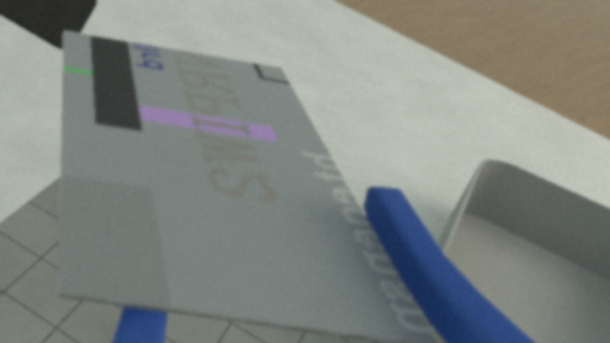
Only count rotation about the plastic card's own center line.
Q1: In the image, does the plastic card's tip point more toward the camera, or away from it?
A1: Away
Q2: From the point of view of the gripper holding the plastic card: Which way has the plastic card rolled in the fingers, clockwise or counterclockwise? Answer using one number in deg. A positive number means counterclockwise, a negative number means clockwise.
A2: -11
